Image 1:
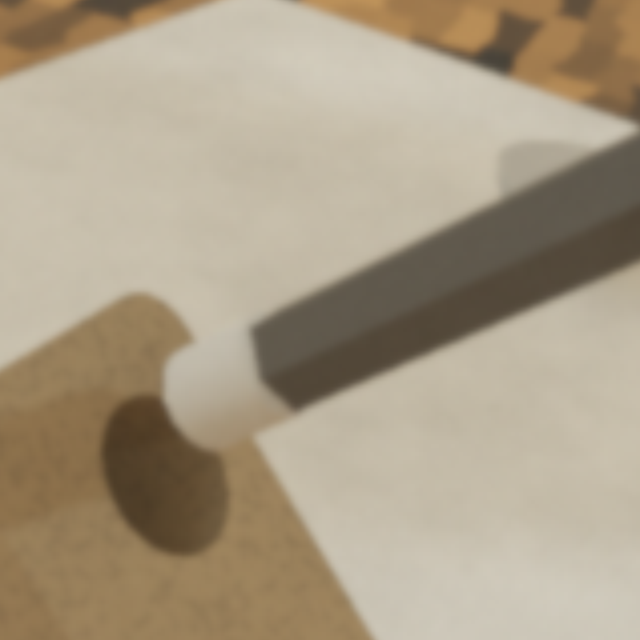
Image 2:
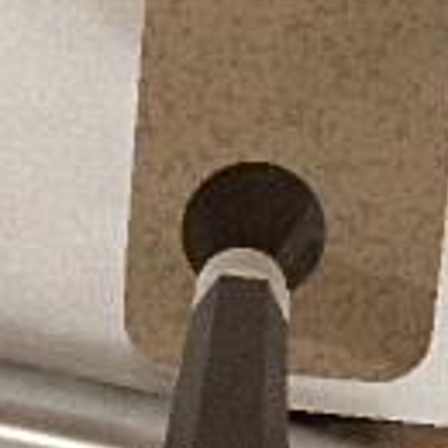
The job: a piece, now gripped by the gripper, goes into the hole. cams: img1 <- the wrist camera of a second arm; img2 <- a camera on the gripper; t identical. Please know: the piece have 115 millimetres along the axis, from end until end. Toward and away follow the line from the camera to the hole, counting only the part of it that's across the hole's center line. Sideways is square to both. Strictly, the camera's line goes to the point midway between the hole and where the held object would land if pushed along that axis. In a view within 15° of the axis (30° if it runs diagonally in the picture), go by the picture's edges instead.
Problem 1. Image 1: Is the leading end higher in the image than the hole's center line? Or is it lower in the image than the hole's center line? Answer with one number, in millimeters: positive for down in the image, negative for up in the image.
-5.1
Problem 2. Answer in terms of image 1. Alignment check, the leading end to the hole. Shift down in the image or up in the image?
down
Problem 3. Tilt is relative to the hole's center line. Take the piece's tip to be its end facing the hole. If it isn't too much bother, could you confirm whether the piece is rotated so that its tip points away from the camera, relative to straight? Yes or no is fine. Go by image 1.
No
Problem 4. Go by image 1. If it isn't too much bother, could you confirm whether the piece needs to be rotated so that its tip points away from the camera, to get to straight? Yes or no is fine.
Yes
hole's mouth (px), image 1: (167, 475)
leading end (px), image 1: (194, 403)
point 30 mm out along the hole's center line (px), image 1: (400, 368)
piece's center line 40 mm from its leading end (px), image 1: (555, 235)
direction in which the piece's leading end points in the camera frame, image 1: [-0.72, 0.26, 0.64]
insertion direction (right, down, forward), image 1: [-0.69, 0.26, 0.68]
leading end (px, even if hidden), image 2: (241, 289)
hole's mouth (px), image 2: (253, 232)
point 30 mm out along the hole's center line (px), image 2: (260, 305)
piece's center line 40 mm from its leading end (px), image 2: (231, 402)
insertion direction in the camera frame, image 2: [0.02, -0.18, 0.98]
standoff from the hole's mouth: 7.0 mm
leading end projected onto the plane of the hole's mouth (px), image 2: (240, 273)
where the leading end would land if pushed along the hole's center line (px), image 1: (146, 427)
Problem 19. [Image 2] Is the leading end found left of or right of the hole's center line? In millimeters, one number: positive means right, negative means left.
-1.4
